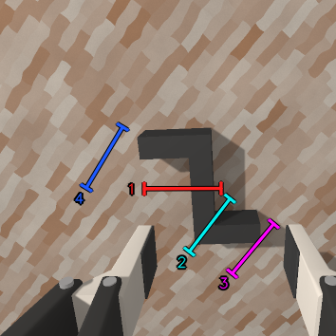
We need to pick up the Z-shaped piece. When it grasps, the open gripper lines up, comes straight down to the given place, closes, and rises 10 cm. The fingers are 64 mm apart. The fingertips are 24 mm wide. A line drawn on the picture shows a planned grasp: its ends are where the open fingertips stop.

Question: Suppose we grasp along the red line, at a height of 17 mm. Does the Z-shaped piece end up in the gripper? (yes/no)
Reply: yes
